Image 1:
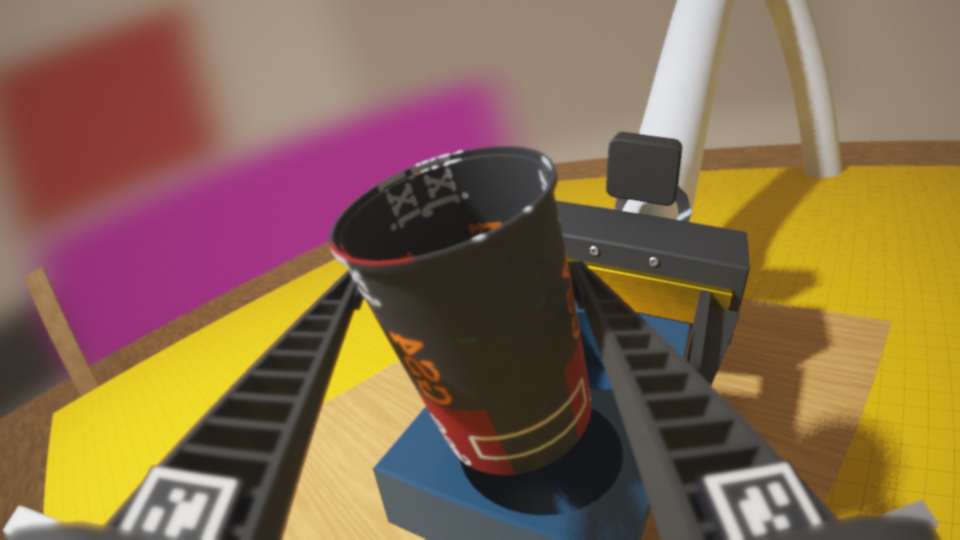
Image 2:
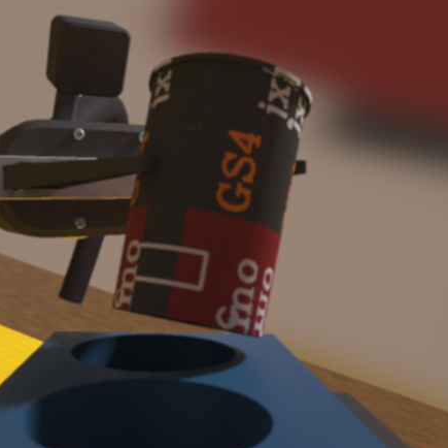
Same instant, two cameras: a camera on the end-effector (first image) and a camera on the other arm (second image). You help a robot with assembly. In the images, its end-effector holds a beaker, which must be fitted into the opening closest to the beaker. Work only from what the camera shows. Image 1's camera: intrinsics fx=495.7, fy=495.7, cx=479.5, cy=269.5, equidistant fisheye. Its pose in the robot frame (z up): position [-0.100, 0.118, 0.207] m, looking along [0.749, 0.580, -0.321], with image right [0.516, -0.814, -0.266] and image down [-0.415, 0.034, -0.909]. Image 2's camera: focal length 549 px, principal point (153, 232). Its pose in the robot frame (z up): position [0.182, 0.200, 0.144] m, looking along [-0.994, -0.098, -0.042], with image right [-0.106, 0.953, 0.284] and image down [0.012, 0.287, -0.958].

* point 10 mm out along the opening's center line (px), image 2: (153, 319)
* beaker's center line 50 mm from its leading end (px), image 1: (473, 292)
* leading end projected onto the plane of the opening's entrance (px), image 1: (516, 432)
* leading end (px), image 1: (517, 412)
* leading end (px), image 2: (185, 322)
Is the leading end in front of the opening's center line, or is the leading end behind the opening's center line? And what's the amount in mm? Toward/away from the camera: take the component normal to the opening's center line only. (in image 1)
behind, 6.9 mm
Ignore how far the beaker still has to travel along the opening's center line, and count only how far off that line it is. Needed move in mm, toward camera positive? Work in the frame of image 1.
6.9 mm
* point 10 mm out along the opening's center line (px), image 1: (543, 427)
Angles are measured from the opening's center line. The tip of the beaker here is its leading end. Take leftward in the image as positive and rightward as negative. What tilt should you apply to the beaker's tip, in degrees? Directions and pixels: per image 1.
14°
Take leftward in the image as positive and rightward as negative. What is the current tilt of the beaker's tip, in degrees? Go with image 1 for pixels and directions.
-14°
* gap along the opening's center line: 9.8 mm
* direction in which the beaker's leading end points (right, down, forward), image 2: [-0.20, 0.97, -0.17]
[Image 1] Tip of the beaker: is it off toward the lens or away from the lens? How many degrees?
Away from the lens, 7°
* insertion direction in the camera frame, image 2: [-0.01, 1.00, 0.01]
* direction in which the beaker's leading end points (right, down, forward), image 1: [0.28, 0.81, 0.52]
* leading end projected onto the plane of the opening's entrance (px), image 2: (185, 353)
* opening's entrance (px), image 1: (541, 448)
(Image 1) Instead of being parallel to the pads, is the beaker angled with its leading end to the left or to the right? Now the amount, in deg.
right, 17°
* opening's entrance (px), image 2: (153, 350)
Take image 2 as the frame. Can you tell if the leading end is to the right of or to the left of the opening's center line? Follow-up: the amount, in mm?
right, 10.5 mm
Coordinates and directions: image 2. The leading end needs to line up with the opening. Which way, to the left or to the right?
left
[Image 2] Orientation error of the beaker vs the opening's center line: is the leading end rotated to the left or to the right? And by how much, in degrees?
left, 10°
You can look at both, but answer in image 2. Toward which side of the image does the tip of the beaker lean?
Left
